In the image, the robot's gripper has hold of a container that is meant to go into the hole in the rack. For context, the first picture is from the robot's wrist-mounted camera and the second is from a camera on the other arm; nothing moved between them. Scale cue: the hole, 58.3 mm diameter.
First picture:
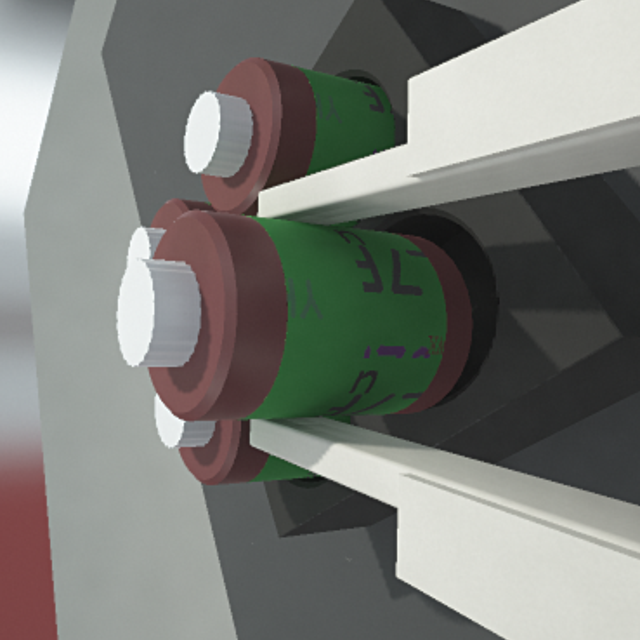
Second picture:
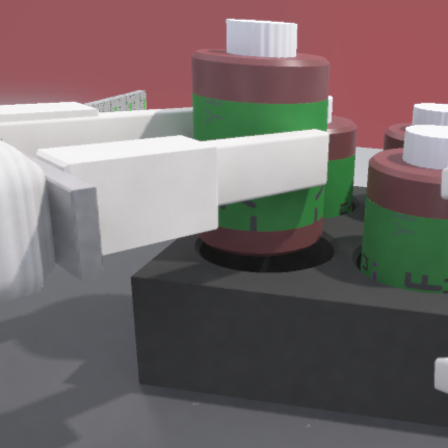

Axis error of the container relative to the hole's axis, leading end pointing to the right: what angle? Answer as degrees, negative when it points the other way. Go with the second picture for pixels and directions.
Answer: 0
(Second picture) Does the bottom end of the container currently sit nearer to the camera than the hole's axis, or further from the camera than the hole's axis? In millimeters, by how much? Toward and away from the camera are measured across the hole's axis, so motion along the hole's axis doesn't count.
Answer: further, 3.9 mm
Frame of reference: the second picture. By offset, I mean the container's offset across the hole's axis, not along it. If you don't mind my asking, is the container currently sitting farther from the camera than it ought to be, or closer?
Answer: farther
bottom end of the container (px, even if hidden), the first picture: (401, 323)
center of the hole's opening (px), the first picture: (409, 307)
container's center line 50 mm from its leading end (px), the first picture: (263, 317)
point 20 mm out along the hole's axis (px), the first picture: (358, 304)
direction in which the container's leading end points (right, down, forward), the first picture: [0.92, 0.06, 0.40]
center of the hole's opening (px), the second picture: (268, 244)
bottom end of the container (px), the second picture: (260, 234)
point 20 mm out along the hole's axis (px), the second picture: (268, 200)
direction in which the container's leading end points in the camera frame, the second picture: [-0.06, 0.93, 0.37]
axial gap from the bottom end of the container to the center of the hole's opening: 3.0 mm
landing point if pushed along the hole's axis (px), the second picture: (260, 240)
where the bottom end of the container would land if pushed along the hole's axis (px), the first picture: (408, 323)
